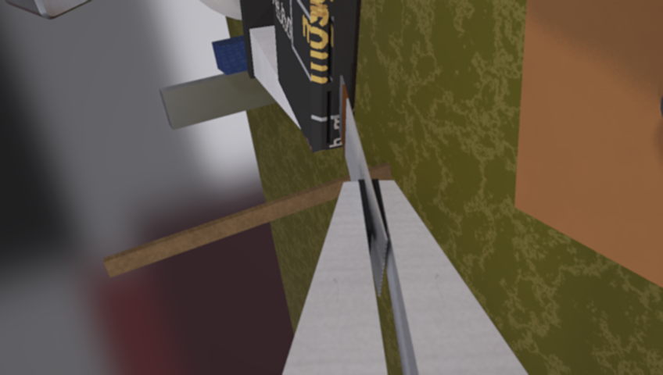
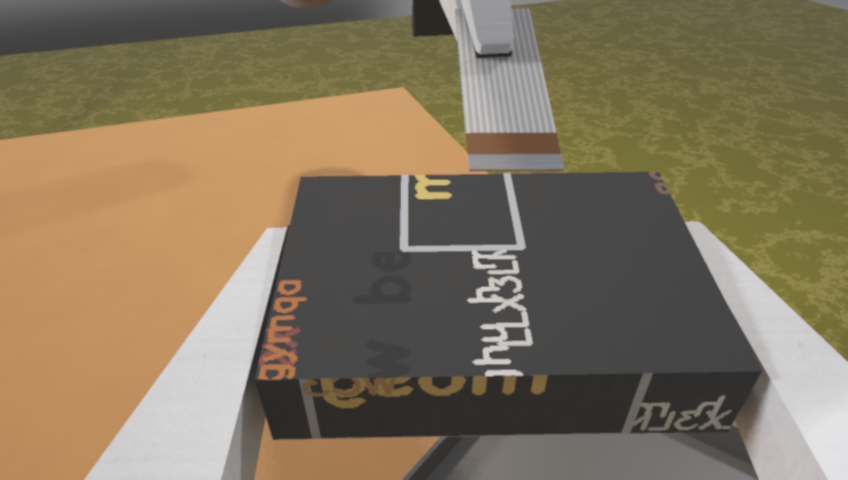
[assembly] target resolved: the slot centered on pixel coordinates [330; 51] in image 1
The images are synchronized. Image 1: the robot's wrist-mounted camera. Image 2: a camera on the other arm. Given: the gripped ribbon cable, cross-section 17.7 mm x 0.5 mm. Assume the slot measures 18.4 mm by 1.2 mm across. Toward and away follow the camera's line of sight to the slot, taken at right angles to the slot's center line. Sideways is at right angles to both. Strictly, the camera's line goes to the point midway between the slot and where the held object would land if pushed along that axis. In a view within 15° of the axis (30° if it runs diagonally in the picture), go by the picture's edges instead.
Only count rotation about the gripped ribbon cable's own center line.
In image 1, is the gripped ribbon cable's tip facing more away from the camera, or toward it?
away
